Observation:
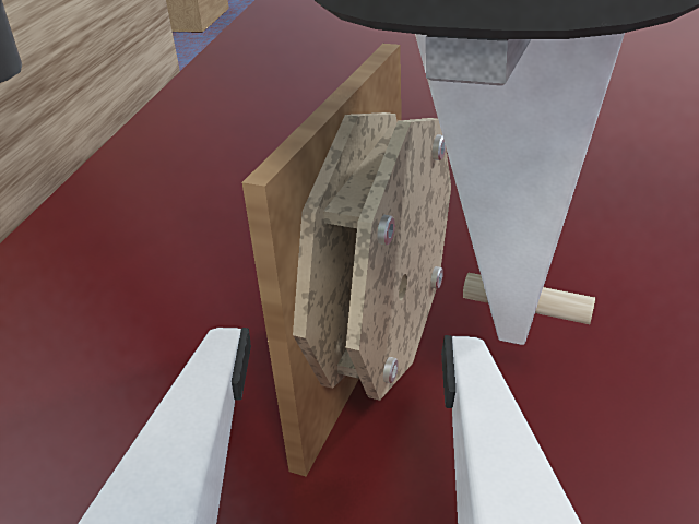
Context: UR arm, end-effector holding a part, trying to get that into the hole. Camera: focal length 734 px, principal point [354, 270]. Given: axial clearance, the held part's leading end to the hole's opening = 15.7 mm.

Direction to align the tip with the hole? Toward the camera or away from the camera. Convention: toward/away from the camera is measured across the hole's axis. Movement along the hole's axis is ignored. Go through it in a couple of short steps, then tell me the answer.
Tip at [466, 285], hole at [403, 287]
Gap along the axis ≈ 15.7 mm
Pushed straight in, it lands at [403, 273]
Its miss has a component of 1.9 px toward the camera
Scale that way ≈ 1.06 px/mm
Offset = 1.9 / 1.06 = 1.8 mm
Answer: away

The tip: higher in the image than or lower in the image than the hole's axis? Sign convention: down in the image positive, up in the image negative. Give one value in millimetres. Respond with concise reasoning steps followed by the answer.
Tip at [466, 285], hole at [403, 287]
Gap along the axis ≈ 15.7 mm
Pushed straight in, it lands at [403, 273]
Its miss has a component of 13.7 px up in the image
Scale that way ≈ 4.04 px/mm
Offset = 13.7 / 4.04 = 3.4 mm
Answer: -3.4

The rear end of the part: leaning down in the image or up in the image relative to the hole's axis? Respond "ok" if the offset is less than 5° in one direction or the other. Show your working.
Tip at [466, 285]
20 mm back along its center line: [551, 302]
If it were straight, that would be at [551, 301]
The difference has a component of 1.4 px down in the image
At about 4.34 px/mm, that's 1.4 / 4.34 = 0.3 mm
Its rear end leans asin(0.3 / 20) = 1° that way, so its tip points up in the image
Answer: ok

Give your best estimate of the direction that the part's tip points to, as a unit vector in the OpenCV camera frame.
[-0.93, -0.20, 0.31]
